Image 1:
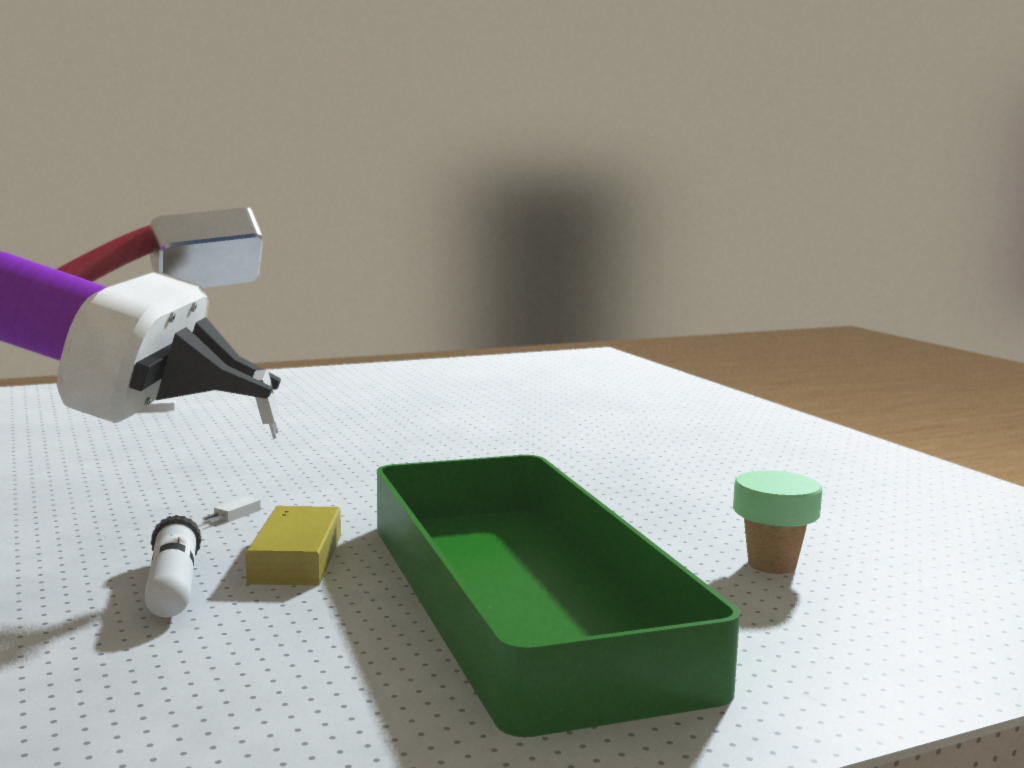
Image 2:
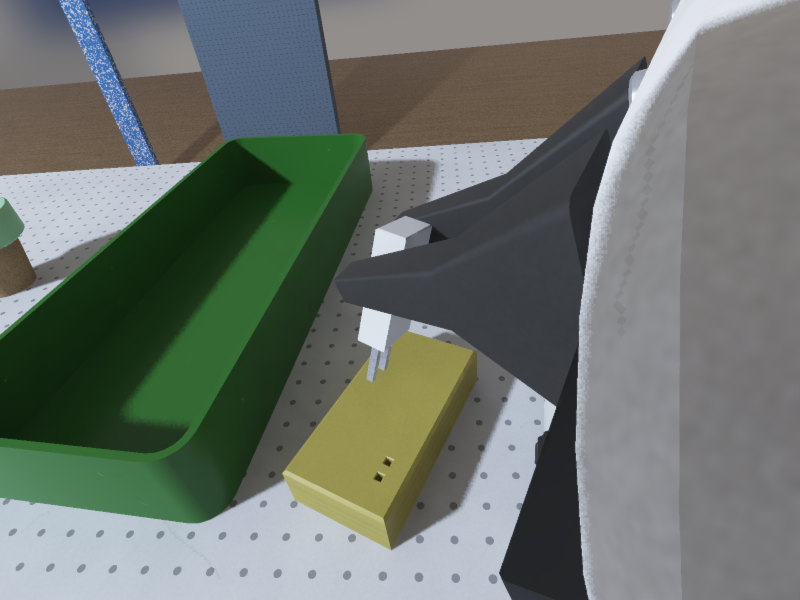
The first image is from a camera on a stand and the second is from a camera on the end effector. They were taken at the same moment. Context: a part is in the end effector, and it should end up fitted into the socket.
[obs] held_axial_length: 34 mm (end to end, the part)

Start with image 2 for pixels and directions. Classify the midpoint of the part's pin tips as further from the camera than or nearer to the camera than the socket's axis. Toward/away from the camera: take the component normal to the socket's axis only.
Nearer

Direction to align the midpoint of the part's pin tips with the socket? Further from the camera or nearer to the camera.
Further

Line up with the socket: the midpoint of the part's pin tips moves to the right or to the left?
Left

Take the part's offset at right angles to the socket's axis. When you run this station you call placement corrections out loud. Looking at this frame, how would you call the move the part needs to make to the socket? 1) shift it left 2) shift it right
1

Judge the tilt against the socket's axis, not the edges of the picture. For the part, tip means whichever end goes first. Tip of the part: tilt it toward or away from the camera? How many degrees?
Away, 8°

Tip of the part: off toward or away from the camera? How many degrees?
Toward, 8°

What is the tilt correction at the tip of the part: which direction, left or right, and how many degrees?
Right, 17°

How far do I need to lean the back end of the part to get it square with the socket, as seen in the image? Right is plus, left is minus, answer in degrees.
-17°

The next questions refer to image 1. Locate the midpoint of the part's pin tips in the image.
(275, 435)

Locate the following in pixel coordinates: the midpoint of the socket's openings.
(284, 513)

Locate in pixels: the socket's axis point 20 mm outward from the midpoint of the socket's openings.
(283, 475)

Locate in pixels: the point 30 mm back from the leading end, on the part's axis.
(261, 382)

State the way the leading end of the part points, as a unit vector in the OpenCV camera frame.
[0.13, 0.87, 0.48]

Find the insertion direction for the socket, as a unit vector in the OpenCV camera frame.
[-0.02, 0.98, 0.21]

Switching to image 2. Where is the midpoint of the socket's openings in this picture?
(383, 469)

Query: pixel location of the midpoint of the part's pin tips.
(377, 373)

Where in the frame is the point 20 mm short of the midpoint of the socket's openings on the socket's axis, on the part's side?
(374, 425)

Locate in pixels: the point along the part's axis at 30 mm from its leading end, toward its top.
(401, 247)

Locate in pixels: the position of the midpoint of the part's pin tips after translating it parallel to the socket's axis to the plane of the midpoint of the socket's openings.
(395, 472)

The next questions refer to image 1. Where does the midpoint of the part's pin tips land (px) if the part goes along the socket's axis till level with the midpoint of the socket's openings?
(277, 513)
